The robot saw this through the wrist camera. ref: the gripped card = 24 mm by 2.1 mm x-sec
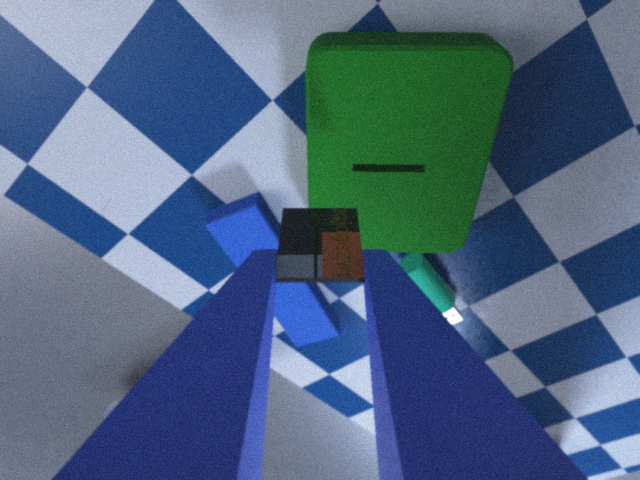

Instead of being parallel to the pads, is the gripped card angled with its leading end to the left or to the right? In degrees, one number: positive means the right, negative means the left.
0
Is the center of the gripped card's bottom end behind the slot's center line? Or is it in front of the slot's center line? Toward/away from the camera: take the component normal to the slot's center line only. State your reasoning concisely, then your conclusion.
Leading end at (319, 210), slot at (389, 168)
Gap along the axis ≈ 15.6 mm
Pushed straight in, it lands at (321, 185)
Its miss has a component of 11.3 px away from the viewer
Scale that way ≈ 2.51 px/mm
Offset = 11.3 / 2.51 = 4.5 mm
=> Behind
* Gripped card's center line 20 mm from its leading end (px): (319, 250)
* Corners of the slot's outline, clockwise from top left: (352, 164), (426, 164), (424, 172), (352, 171)
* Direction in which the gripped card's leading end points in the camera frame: [0.00, -0.64, 0.77]
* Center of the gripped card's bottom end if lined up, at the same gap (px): (394, 192)
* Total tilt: 2°
